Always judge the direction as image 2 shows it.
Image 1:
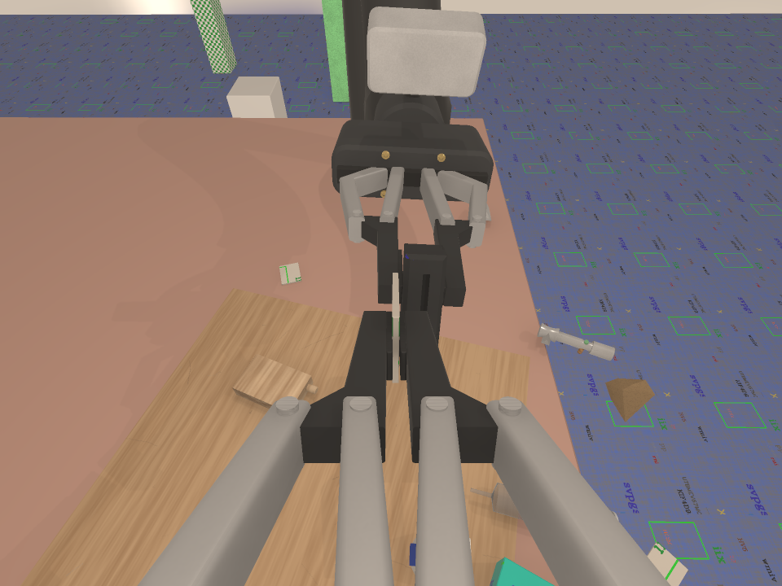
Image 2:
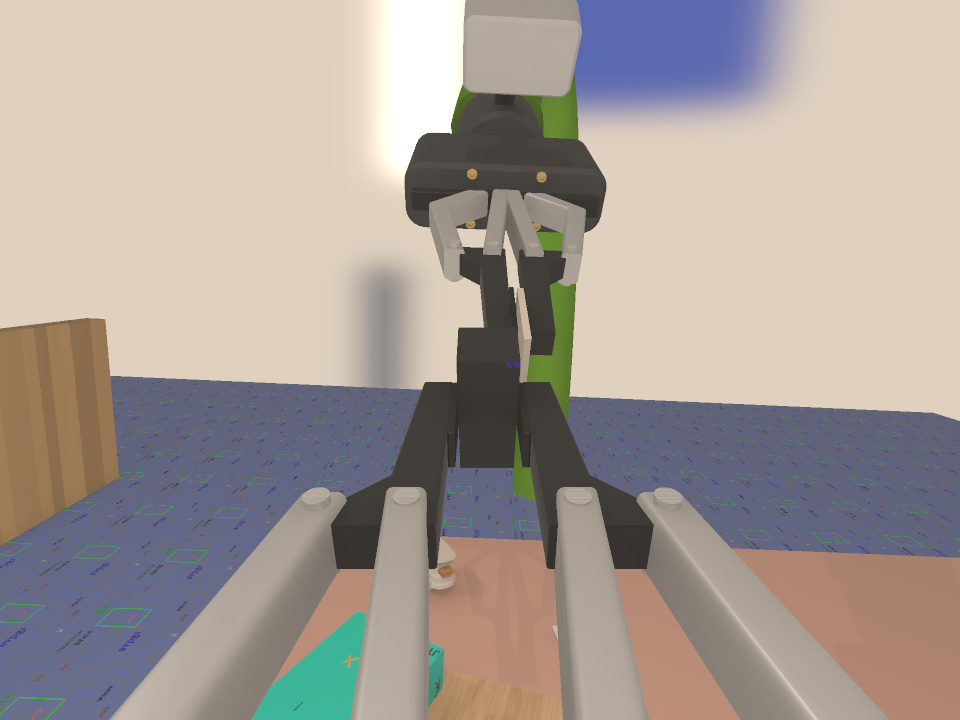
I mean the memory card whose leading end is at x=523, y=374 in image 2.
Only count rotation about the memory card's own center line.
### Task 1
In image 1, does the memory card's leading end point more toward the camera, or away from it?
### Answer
Away
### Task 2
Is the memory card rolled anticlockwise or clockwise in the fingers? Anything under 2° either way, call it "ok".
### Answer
ok
